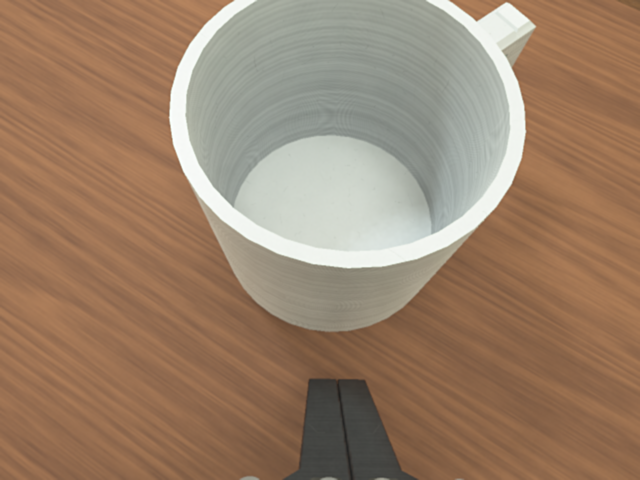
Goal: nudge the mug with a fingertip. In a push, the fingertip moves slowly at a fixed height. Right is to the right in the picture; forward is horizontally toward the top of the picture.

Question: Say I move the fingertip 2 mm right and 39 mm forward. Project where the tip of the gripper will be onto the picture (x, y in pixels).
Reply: [339, 283]

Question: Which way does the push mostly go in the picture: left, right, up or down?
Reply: up

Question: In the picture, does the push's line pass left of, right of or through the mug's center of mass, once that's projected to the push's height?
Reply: Through it

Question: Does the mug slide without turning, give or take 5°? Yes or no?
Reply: Yes

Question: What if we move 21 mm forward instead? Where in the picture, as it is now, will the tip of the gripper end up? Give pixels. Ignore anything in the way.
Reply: [335, 335]

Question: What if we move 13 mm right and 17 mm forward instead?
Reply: [375, 349]
